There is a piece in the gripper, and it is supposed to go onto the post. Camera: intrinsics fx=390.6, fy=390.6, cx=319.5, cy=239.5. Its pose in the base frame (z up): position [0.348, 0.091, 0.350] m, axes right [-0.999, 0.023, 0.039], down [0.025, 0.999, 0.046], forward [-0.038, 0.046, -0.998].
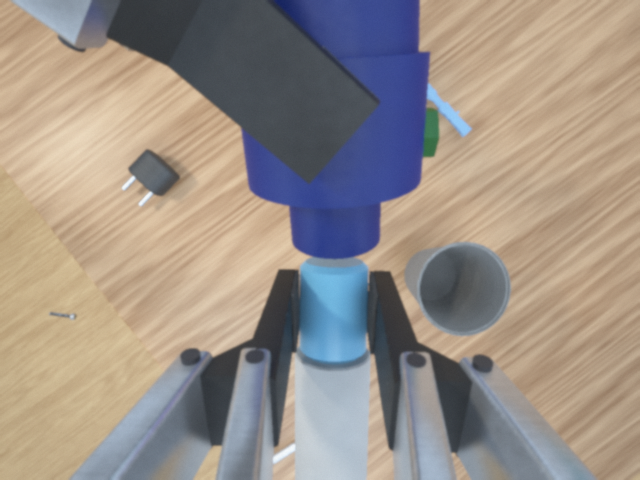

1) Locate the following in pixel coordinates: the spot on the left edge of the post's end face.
(305, 260)

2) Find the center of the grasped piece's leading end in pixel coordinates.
(335, 238)

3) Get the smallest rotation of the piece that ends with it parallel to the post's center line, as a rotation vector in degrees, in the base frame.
[17, -1, -4]

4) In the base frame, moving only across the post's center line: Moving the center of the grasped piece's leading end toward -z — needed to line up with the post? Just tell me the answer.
Yes

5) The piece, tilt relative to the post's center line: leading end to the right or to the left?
Right

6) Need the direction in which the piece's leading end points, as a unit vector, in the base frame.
[-0.04, 0.92, -0.40]

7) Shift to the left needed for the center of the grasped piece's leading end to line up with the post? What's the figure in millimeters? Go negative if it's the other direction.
0.4

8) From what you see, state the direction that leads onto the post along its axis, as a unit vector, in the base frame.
[0.03, 0.99, -0.11]

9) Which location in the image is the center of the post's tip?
(334, 261)

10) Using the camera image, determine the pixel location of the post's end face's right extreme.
(363, 261)

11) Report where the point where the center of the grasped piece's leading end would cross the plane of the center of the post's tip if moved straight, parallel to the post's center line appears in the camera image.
(335, 265)

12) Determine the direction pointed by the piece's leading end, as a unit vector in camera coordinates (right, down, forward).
[0.04, 0.90, 0.44]

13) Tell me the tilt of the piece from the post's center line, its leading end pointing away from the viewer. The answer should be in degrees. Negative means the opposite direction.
17

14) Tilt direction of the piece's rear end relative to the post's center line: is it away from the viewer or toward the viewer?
Toward

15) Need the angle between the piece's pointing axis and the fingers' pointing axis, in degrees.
48

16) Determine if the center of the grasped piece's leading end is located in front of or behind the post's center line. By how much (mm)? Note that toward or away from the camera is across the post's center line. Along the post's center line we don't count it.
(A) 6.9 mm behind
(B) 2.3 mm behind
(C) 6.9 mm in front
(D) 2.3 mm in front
C

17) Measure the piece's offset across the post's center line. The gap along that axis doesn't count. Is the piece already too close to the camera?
Yes
